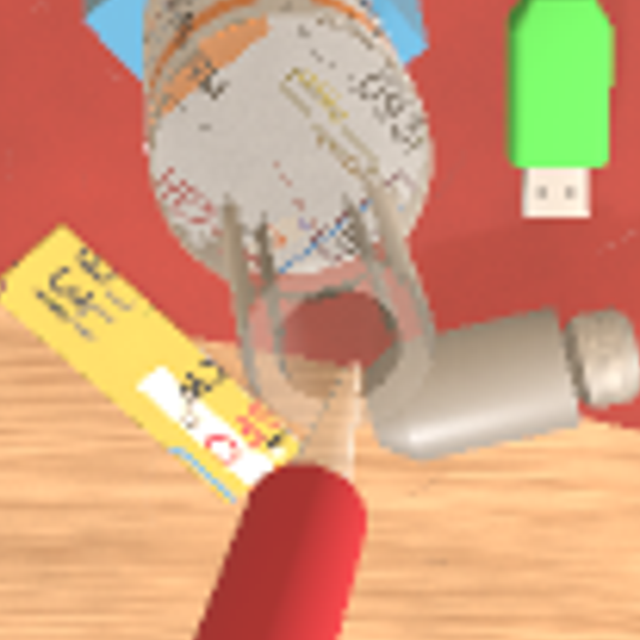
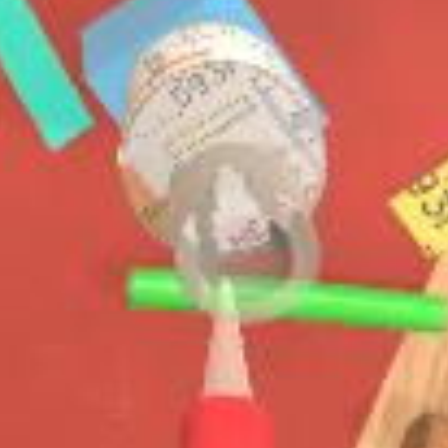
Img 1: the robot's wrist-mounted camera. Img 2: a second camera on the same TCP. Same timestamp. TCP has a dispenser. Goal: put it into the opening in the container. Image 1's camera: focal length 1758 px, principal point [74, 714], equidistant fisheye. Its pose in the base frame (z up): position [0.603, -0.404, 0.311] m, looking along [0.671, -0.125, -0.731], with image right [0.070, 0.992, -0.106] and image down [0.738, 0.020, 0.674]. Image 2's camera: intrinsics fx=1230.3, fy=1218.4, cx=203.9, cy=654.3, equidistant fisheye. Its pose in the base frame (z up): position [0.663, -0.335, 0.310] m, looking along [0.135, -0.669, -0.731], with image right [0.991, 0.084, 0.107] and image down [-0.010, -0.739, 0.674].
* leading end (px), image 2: [225, 282]
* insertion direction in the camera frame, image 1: [0.02, -0.62, 0.79]
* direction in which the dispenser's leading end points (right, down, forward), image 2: [0.01, -0.78, 0.63]
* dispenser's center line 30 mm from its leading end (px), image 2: [226, 437]
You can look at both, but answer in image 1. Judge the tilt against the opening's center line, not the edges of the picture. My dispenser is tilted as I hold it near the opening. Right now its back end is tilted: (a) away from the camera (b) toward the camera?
b
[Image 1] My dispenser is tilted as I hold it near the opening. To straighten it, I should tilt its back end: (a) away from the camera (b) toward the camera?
a
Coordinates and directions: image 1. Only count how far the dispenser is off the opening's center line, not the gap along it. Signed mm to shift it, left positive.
1.1 mm
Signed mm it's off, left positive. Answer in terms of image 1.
-1.1 mm
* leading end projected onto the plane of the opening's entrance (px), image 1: [341, 314]
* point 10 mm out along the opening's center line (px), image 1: [350, 394]
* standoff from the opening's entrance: 10.9 mm
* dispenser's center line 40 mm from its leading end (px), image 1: [281, 594]
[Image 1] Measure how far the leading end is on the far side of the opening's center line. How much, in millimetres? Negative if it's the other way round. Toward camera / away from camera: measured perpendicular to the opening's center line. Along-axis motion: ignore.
-3.4
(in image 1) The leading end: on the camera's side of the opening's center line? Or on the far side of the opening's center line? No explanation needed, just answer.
camera's side
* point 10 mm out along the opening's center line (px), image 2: [253, 283]
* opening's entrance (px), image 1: [338, 346]
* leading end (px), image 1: [354, 364]
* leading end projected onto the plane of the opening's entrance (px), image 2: [220, 255]
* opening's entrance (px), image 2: [247, 258]
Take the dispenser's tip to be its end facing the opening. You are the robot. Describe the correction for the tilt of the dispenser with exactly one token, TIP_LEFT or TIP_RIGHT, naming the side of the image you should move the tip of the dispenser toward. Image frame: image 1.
TIP_LEFT
